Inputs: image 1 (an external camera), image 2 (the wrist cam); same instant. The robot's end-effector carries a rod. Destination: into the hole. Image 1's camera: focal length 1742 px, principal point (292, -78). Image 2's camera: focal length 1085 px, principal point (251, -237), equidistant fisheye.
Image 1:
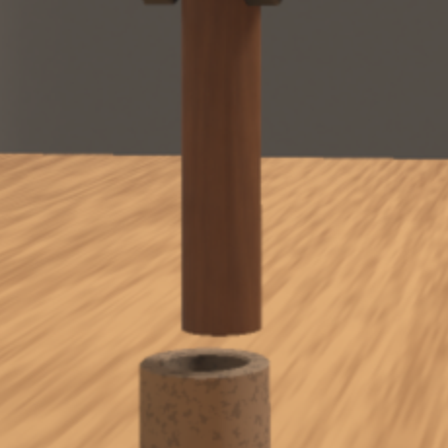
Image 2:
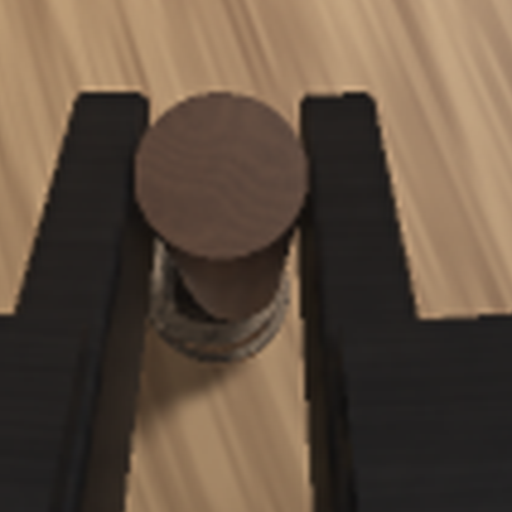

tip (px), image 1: (221, 328)
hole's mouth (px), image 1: (204, 361)
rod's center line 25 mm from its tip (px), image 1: (221, 194)
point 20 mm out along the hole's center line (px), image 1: (204, 254)
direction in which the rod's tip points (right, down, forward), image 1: [0.00, 1.00, -0.03]
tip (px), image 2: (234, 275)
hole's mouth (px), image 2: (210, 275)
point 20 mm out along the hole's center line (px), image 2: (205, 261)
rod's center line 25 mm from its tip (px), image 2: (232, 257)
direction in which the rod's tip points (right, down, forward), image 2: [0.00, 0.55, 0.84]
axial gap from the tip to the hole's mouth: 6.7 mm
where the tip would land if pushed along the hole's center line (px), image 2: (235, 279)
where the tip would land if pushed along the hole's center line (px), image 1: (221, 364)
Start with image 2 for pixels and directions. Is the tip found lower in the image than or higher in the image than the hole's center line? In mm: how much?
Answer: 0.7 mm lower
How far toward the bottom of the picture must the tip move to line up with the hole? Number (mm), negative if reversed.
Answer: -0.7
